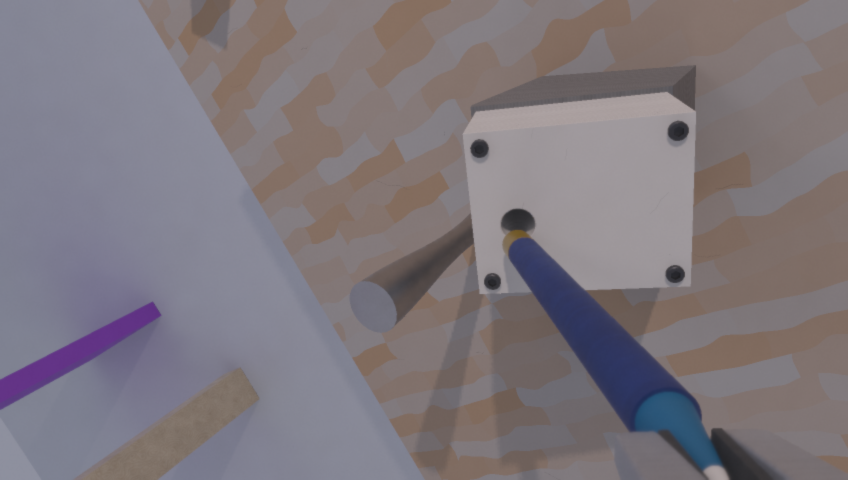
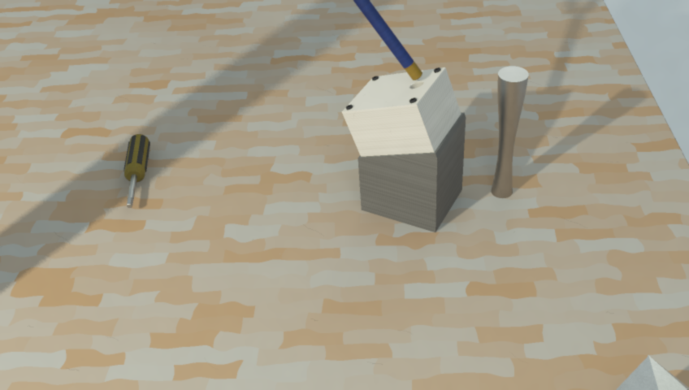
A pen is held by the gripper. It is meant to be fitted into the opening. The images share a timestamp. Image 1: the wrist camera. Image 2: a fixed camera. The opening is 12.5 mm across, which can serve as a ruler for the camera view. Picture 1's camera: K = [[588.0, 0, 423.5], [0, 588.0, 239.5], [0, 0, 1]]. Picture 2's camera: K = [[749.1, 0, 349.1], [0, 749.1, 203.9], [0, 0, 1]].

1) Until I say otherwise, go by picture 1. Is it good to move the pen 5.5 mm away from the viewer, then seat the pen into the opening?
Not yet. That move goes the wrong way. Tilt the pen's back end 11° to the left and 11° away from the viewer, pivoting on its leading end. Shift the pen 5.5 mm toward the viewer. Then slide it straight in.
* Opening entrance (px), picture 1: [518, 225]
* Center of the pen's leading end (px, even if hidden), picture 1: [516, 244]
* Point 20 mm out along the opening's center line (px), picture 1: [516, 245]
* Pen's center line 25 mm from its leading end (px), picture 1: [530, 260]
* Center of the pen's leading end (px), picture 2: [417, 76]
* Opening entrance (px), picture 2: [416, 84]
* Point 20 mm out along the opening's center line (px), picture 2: [408, 64]
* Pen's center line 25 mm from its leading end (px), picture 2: [401, 54]
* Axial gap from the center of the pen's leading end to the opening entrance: 4.7 mm
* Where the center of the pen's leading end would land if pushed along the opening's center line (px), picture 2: [419, 81]
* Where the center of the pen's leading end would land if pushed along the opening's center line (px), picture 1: [517, 239]

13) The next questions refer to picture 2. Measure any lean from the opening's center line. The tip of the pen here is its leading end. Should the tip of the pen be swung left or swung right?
It should be swung left.

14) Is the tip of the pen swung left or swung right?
It's swung right.
